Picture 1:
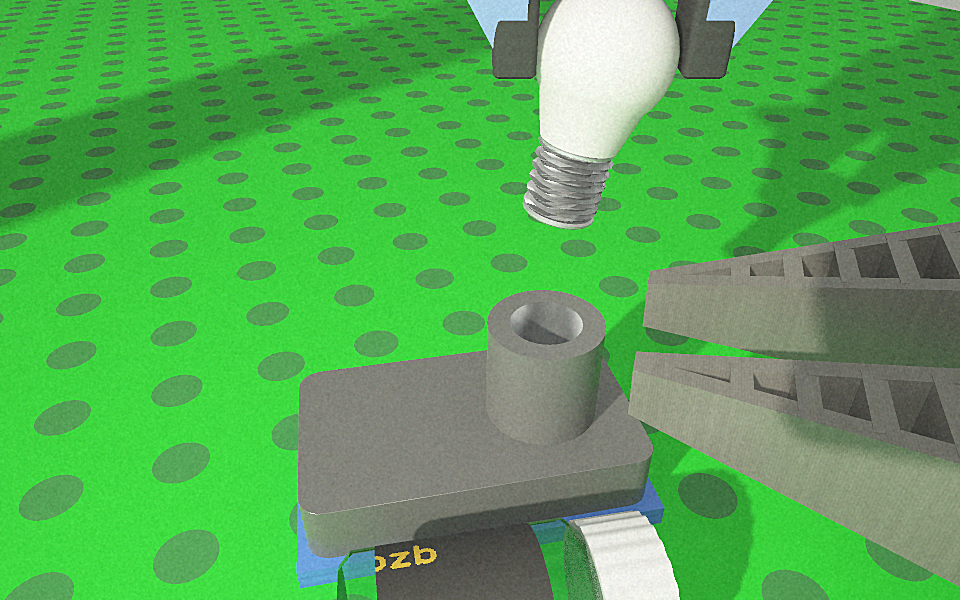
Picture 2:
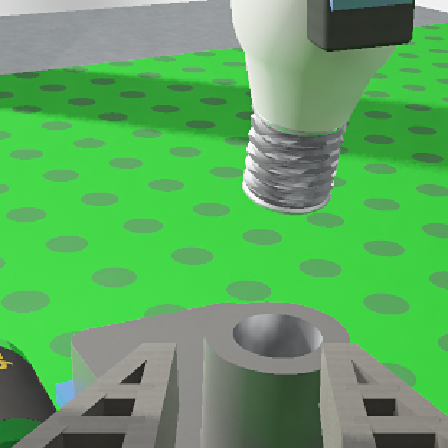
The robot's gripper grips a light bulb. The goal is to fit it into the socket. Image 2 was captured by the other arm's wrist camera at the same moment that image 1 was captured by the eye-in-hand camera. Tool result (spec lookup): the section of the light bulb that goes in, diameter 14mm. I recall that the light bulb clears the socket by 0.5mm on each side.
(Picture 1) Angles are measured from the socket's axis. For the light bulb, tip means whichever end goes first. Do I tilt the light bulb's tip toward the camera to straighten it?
No.

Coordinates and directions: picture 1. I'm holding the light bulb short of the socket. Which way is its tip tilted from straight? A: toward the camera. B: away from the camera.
A

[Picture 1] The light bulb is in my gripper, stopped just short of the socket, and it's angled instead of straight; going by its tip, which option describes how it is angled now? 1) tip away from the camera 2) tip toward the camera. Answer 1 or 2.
2

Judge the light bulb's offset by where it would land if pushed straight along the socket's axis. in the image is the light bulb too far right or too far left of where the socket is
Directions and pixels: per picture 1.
too far right

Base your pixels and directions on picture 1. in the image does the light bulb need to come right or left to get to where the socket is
left

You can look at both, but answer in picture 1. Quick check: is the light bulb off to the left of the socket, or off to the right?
It's off to the right.

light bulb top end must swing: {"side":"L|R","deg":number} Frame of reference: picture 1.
{"side":"L","deg":12}

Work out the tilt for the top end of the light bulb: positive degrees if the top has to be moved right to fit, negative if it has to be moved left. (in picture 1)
-12°

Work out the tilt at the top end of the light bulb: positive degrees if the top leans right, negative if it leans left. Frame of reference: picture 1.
+12°
